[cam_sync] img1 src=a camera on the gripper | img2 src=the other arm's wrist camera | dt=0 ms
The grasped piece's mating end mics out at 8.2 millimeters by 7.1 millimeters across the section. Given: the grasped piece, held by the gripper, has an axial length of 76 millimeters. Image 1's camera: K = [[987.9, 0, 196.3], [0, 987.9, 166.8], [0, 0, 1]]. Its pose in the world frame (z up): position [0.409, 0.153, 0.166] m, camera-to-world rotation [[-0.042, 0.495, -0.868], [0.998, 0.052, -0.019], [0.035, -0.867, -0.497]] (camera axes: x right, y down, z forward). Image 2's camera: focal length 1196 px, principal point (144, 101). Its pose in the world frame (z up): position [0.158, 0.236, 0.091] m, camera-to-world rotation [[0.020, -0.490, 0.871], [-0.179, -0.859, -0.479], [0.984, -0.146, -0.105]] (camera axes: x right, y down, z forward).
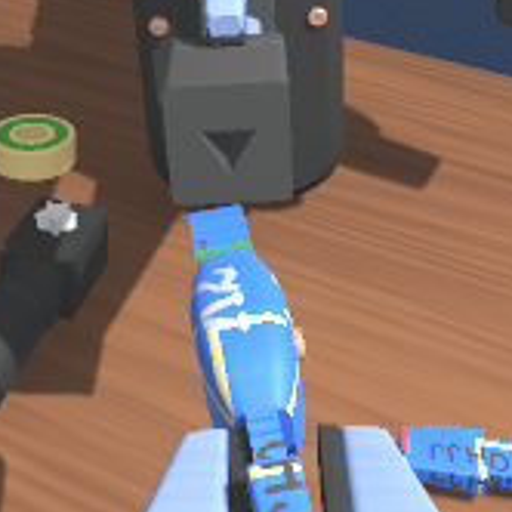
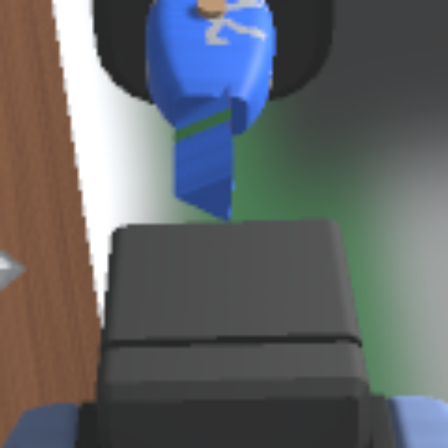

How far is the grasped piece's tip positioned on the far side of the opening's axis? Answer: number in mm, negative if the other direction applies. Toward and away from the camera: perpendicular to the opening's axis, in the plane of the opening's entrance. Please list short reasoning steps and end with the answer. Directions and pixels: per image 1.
Image 1: tip at (216, 221), opening at (228, 145)
Image 2: tip at (212, 199), opening at (228, 306)
Let g be the gap along the axis, d the offset away from image 1's camera, and s the offset to the right in image 1
s ≈ -1.5 mm
In image 1 it looks 11.8 mm out along the axis: 0.46 g + 0.89 d + 0.01 s = 11.8
In image 2 it looks 13.0 mm out along the axis: 0.63 g - 0.08 d + 0.77 s = 13.0
Solving: g = 22.7 mm, d = 1.6 mm
=> 1.6
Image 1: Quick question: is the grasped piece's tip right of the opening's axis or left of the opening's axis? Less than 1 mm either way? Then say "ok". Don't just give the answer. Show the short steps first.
Tip at (216, 221), opening at (228, 145)
Gap along the axis ≈ 22.6 mm
Pushed straight in, it lands at (219, 153)
Its miss has a component of 8.5 px left
Scale that way ≈ 5.71 px/mm
Offset = 8.5 / 5.71 = 1.5 mm
=> left
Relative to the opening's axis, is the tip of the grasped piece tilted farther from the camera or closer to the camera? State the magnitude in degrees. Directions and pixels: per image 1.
farther, 1 degree
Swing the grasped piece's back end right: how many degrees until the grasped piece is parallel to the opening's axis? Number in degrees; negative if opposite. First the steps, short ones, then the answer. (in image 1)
Tip at (216, 221)
50 mm back along its center line: (267, 453)
If it were straight, that would be at (205, 459)
The difference has a component of 61.5 px right
At about 8.99 px/mm, that's 61.5 / 8.99 = 6.8 mm
Its back end leans asin(6.8 / 50) = 8° that way, so its tip points left
=> -8
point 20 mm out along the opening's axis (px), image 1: (226, 204)
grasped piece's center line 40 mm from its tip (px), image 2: (208, 18)
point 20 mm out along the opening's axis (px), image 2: (224, 199)
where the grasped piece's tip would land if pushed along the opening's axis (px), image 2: (215, 319)
